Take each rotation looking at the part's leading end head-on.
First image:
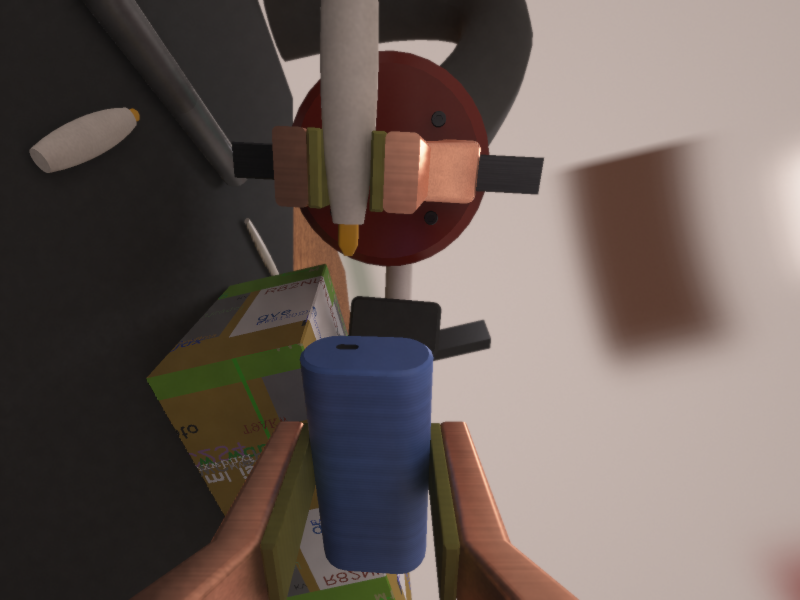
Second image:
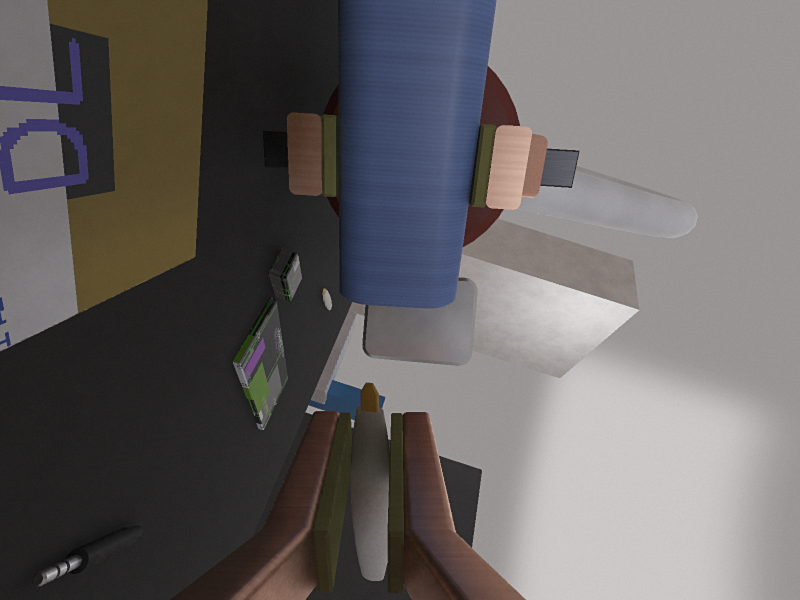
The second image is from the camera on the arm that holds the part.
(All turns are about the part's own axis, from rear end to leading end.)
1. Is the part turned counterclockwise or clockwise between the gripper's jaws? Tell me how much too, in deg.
clockwise, 12°
